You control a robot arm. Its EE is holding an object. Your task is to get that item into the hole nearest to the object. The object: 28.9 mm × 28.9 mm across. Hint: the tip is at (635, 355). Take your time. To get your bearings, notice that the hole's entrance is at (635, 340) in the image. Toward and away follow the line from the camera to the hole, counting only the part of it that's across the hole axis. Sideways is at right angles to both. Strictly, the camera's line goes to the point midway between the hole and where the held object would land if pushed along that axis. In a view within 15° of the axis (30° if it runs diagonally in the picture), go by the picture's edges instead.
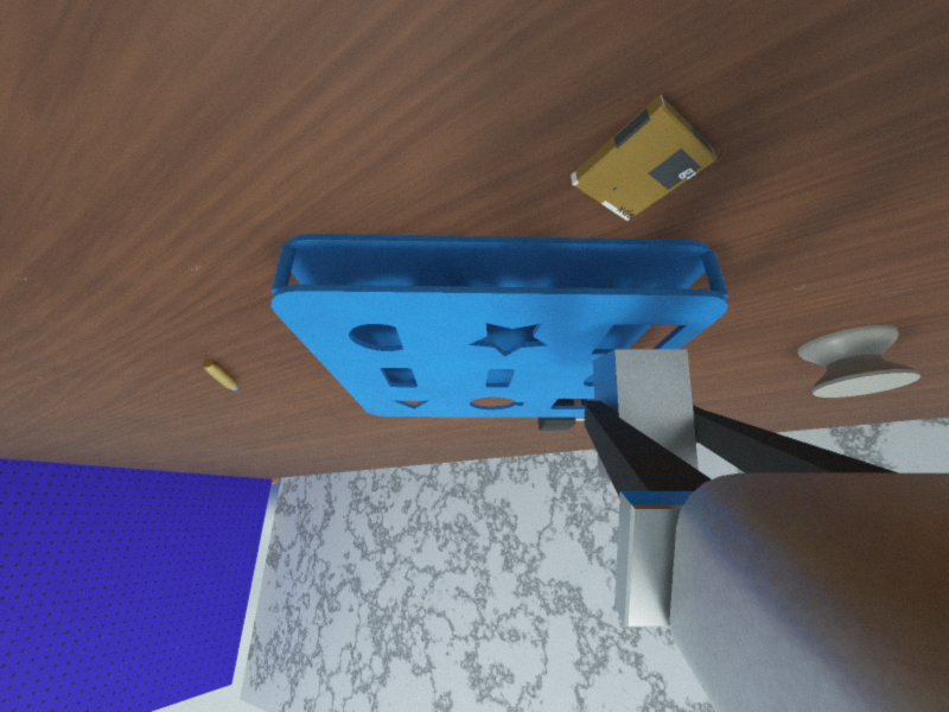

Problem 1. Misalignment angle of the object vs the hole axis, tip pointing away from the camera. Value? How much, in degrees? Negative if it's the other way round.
-12.1

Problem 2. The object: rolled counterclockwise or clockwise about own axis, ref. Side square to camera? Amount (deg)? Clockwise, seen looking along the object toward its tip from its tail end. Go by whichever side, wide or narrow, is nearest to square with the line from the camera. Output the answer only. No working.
clockwise, 23.5°

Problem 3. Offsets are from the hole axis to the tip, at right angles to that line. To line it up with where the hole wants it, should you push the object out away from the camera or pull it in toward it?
Push out

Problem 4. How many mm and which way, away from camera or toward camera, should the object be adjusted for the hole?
5.5 mm away from the camera.
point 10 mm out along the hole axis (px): (638, 361)
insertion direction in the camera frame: [0.00, -0.92, 0.39]
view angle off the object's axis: 81.1°
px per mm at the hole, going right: 2.4
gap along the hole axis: 0.93 cm
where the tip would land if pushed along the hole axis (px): (632, 336)
